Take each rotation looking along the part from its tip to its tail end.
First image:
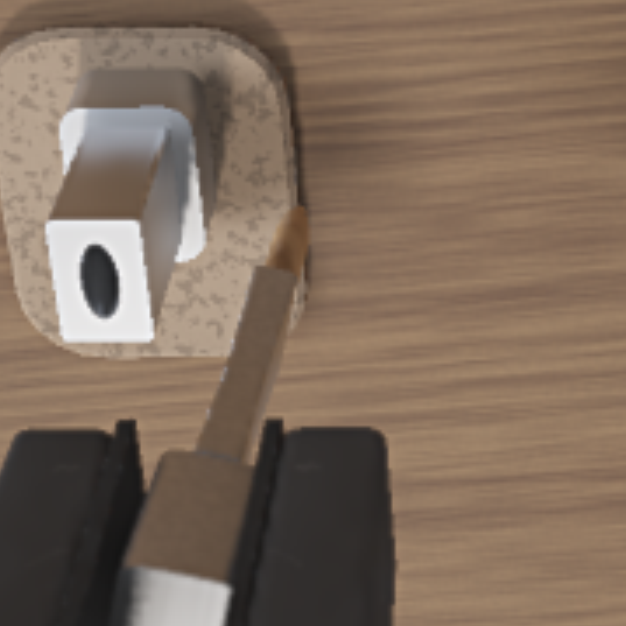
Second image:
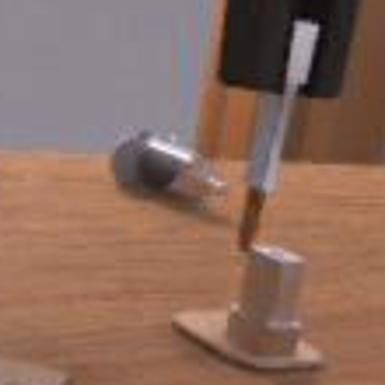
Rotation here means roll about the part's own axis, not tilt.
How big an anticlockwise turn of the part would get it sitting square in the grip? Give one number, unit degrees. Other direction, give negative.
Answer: -14
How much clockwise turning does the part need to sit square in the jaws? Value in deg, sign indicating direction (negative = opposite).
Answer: 14
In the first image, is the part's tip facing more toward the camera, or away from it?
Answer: away
